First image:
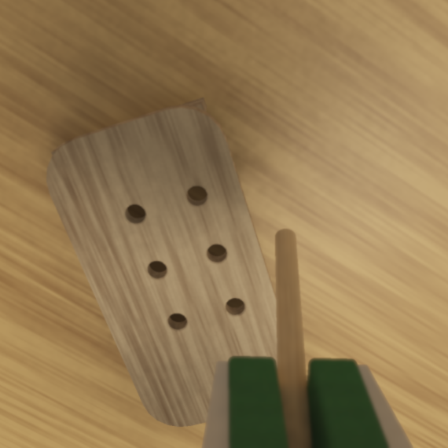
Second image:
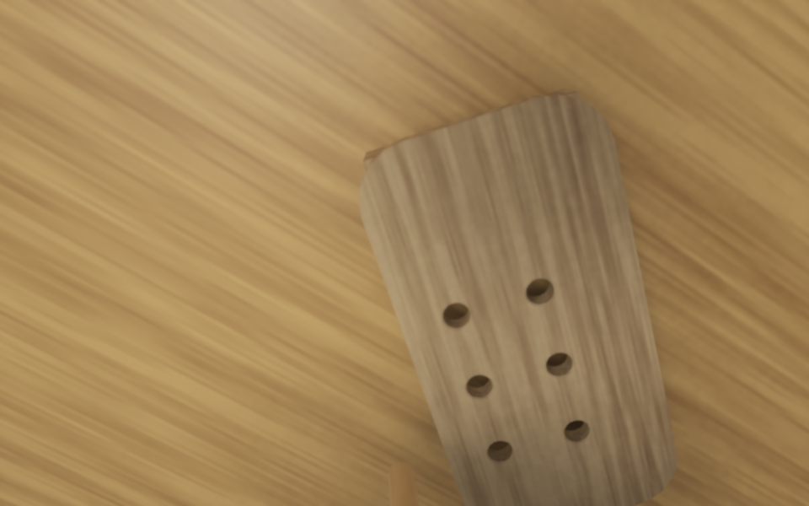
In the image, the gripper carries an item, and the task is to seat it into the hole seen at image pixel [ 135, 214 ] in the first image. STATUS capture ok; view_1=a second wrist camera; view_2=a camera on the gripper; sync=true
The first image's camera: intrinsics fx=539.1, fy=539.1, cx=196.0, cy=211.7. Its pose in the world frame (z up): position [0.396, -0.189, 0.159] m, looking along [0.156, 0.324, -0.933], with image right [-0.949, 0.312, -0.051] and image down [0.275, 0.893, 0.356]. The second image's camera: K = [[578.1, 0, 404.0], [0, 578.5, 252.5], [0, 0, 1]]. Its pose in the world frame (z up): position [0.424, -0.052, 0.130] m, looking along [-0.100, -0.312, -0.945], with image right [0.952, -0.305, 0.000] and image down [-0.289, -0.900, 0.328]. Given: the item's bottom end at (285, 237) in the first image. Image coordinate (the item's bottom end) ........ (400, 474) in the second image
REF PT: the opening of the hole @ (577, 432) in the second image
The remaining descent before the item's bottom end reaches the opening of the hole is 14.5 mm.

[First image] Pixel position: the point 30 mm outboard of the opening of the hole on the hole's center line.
(115, 260)
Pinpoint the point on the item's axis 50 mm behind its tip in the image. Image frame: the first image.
(293, 400)
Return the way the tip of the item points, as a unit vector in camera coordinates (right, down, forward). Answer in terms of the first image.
[0.11, -0.55, 0.83]
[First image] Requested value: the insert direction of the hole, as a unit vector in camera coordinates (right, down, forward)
[0.05, -0.36, 0.93]
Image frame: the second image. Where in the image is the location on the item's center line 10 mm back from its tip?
(403, 499)
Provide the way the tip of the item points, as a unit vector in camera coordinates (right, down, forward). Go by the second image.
[-0.06, -0.11, 0.99]
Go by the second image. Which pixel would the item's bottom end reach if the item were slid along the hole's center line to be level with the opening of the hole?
(401, 431)
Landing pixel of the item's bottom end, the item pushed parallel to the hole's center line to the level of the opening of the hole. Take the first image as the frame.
(280, 216)
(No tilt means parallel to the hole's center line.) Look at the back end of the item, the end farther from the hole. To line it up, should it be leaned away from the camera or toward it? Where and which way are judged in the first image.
Toward it
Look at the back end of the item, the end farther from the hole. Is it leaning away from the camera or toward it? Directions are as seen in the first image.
Away
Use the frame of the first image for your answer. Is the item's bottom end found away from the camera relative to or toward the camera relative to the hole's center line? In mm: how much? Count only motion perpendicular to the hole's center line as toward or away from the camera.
toward, 3.2 mm
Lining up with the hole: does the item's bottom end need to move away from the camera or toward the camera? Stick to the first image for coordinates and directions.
away
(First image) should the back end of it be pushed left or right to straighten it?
right
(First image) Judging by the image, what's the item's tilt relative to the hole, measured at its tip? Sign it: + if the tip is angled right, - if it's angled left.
2°
